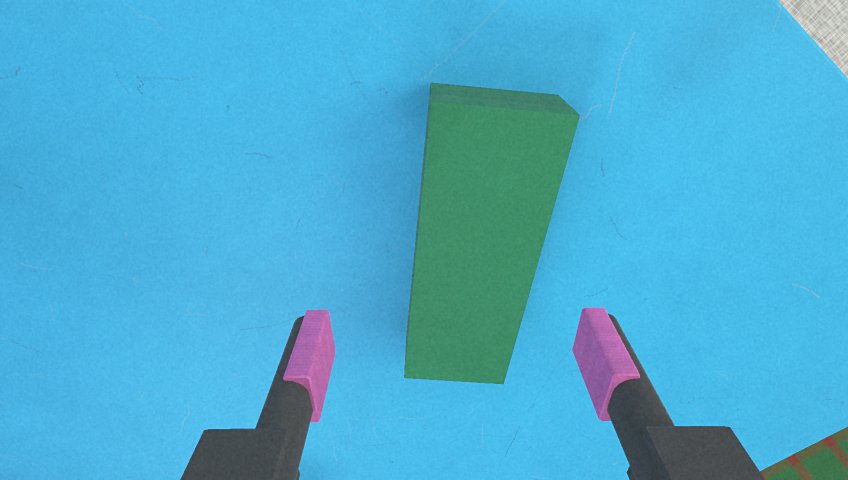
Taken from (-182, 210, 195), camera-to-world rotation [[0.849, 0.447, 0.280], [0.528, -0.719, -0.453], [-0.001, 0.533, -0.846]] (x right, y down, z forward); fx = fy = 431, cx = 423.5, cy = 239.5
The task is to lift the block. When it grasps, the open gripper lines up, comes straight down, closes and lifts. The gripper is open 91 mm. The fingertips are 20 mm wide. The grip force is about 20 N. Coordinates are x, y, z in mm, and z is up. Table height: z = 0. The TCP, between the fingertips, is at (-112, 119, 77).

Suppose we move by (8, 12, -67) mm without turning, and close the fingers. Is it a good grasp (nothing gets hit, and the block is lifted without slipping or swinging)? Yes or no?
Yes
